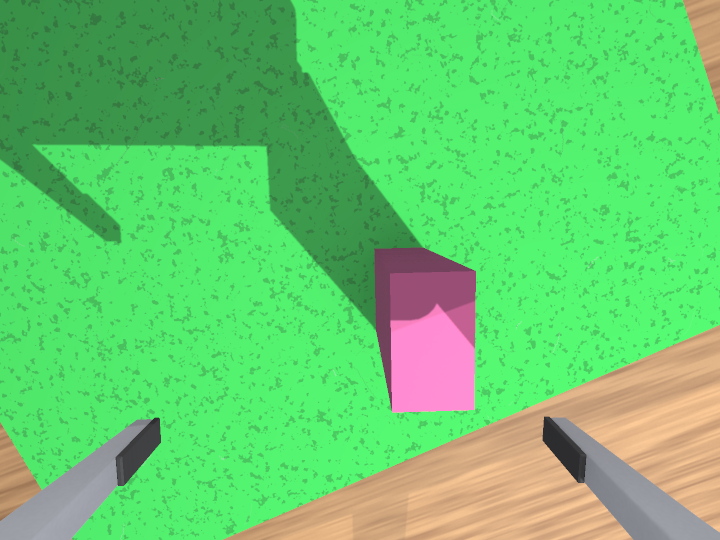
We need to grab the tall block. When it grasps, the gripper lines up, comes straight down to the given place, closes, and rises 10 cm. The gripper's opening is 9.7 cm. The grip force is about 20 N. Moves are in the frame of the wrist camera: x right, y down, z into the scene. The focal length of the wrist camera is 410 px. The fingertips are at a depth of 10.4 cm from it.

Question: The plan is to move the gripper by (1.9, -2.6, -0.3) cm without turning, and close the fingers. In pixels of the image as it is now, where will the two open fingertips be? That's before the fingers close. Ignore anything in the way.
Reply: (233, 328) and (623, 328)

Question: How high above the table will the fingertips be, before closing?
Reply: 6.8 cm

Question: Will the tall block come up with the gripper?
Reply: Yes
